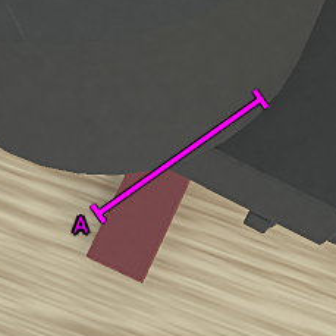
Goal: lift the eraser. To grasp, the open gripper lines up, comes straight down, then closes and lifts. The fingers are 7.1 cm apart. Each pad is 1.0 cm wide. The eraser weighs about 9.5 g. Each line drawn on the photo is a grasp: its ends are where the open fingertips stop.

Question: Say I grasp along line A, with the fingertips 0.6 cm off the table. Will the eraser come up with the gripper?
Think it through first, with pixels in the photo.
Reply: Open fingertips: [98, 213] and [260, 99]
Way in: a finger hits the eraser at [104, 227].
Answer: No
